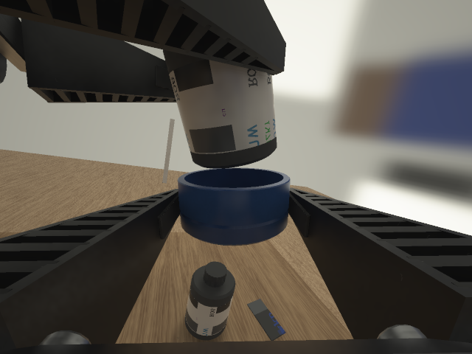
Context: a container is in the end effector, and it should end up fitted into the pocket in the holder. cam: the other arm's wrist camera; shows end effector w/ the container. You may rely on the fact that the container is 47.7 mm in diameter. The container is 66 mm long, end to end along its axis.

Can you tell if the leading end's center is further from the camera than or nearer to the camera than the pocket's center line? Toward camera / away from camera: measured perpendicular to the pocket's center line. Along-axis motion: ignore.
Further
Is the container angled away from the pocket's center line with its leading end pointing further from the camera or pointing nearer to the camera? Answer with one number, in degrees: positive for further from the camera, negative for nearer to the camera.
+12
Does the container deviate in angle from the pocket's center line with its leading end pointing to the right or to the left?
Right
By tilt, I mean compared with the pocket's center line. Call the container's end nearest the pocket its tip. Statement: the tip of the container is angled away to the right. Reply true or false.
true
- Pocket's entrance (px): (234, 175)
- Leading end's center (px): (234, 154)
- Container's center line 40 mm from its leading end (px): (221, 75)
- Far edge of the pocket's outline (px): (234, 168)
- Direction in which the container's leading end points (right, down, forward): [0.16, 0.90, 0.39]
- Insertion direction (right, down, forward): [0.01, 0.98, 0.20]
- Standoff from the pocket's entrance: 10.7 mm
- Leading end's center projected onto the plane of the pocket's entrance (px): (234, 172)
